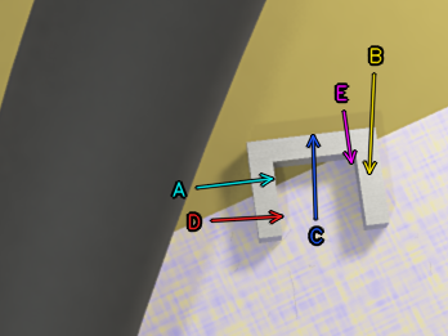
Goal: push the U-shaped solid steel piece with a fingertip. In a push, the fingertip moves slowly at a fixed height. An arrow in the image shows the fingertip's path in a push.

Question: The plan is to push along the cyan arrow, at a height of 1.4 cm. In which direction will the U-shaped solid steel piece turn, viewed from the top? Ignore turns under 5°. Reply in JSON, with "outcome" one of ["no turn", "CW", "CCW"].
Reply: {"outcome": "no turn"}
